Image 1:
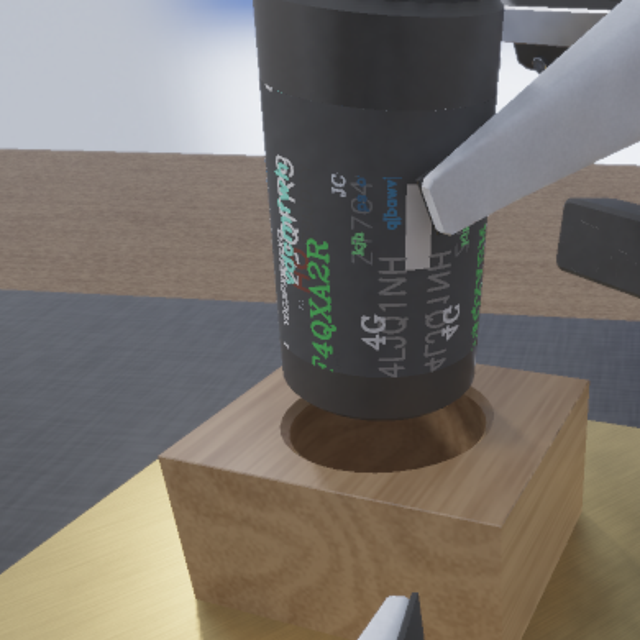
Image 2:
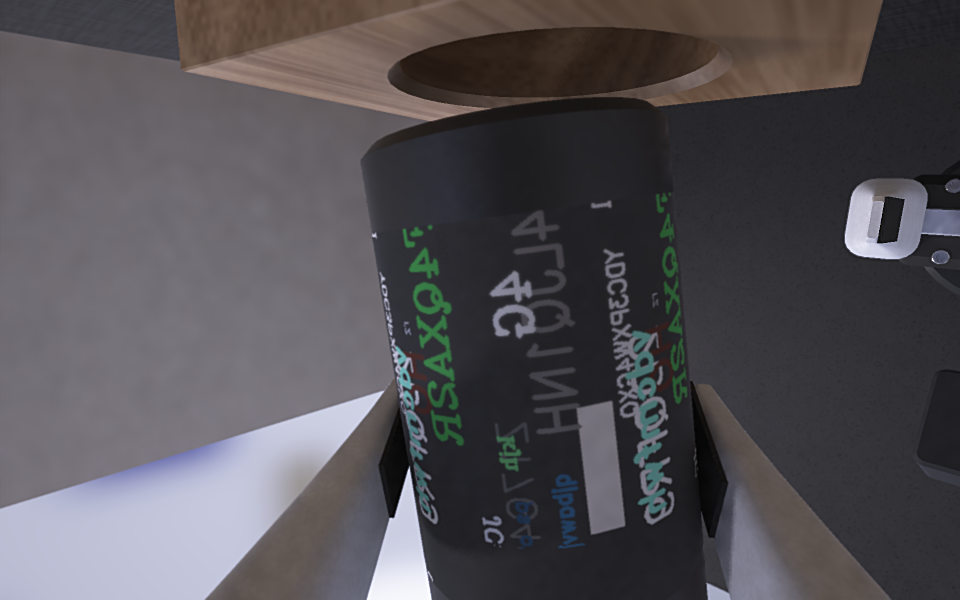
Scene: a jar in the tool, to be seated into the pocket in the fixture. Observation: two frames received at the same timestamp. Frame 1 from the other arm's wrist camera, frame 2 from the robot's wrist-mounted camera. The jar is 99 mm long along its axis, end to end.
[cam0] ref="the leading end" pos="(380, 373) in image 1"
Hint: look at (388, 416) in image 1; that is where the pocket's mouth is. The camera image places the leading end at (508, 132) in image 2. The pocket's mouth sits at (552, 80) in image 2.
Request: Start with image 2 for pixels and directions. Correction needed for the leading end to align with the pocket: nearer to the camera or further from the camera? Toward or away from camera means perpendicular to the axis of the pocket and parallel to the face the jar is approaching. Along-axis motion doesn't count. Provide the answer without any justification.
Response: further

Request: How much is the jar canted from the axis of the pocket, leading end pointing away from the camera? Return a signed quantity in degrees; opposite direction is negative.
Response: +0.6

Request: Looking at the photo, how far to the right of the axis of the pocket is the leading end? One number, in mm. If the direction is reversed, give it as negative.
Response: -7

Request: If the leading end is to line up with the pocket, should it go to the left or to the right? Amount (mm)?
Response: 7 mm right

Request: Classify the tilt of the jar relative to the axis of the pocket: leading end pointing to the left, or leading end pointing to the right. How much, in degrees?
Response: 7.1 degrees left

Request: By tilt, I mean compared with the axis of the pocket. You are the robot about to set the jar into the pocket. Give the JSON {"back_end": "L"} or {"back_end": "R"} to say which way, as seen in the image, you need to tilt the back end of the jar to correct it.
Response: {"back_end": "L"}
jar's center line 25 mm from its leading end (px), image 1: (380, 282)
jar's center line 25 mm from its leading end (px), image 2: (527, 284)
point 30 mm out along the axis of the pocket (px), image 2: (551, 261)
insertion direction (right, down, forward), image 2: [-0.01, -0.99, -0.16]
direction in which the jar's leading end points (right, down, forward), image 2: [-0.13, -0.98, -0.14]
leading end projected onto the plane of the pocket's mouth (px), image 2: (508, 76)
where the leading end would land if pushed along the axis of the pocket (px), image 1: (382, 403)
